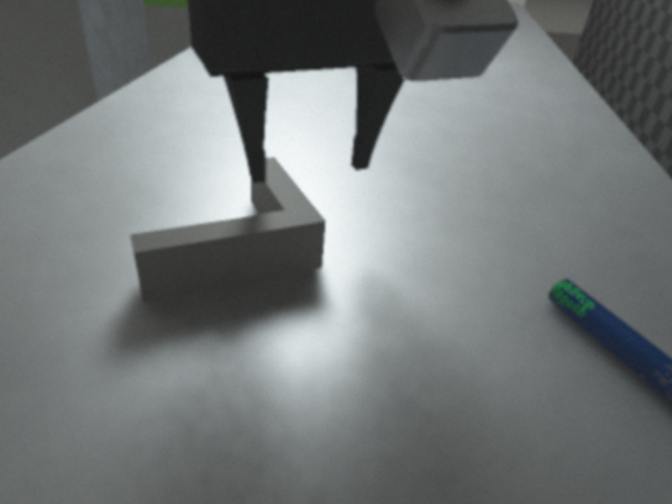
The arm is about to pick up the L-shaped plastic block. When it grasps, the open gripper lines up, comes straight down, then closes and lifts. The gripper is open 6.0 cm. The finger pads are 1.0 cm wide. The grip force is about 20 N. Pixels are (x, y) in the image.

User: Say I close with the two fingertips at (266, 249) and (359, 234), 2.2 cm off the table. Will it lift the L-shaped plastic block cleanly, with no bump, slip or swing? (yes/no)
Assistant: no
